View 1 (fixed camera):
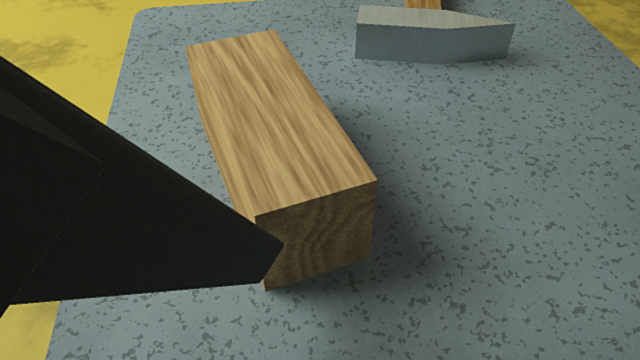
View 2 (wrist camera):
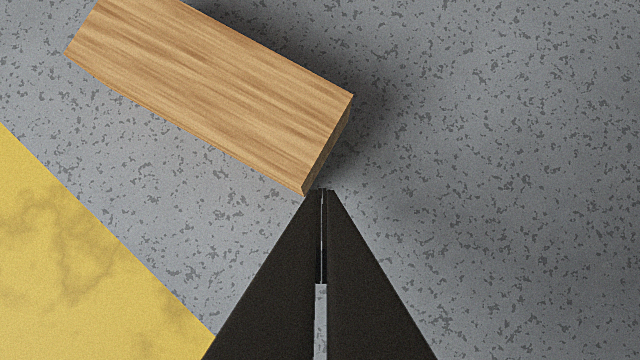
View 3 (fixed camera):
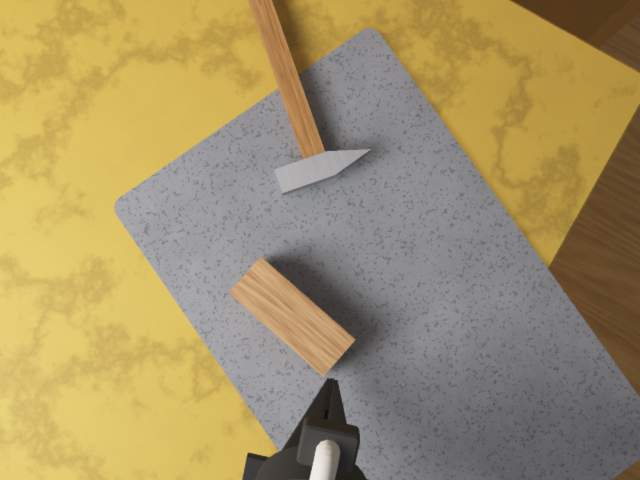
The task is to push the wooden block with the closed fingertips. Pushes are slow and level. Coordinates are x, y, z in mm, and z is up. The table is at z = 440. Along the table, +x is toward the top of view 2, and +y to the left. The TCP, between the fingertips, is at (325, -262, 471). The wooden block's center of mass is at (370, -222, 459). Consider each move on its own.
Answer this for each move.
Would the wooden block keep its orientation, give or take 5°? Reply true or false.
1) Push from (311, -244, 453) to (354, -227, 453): false
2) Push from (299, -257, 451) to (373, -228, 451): false
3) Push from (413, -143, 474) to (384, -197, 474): true
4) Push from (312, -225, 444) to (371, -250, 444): false
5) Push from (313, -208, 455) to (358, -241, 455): false
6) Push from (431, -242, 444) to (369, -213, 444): false
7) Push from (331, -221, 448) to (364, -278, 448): false
